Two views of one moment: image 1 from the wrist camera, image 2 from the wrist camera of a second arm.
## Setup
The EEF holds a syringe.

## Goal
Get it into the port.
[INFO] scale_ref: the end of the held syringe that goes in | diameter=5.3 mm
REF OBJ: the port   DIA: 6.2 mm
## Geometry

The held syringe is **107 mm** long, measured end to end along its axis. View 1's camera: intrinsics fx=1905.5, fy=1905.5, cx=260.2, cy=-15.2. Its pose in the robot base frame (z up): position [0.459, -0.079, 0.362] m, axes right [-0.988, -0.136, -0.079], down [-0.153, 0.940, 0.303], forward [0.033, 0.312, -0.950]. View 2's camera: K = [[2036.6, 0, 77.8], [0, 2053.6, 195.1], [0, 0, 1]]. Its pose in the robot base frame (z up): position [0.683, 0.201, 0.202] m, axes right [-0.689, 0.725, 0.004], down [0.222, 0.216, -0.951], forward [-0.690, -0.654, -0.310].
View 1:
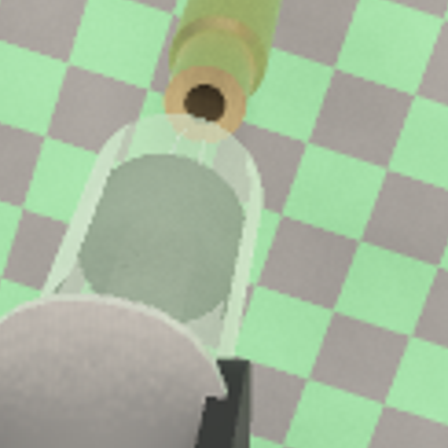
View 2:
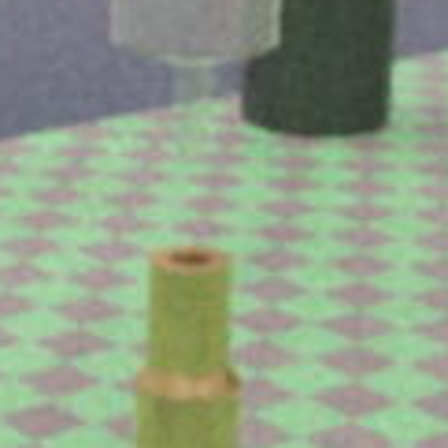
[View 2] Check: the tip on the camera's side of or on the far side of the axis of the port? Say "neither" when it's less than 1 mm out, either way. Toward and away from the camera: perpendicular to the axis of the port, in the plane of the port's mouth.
neither

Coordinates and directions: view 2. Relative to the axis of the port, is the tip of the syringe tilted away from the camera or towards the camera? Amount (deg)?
0 degrees
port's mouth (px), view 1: (204, 104)
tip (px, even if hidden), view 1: (190, 143)
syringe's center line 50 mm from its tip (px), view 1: (141, 311)
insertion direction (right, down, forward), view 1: [0.08, -0.30, 0.95]
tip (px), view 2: (192, 159)
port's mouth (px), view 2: (190, 258)
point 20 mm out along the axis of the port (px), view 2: (193, 122)
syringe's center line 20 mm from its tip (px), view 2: (195, 18)
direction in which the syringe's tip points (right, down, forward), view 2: [0.00, 0.95, 0.31]
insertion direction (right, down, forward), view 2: [0.00, 0.95, 0.31]
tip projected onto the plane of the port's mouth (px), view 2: (189, 259)
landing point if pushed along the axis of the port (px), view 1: (202, 105)
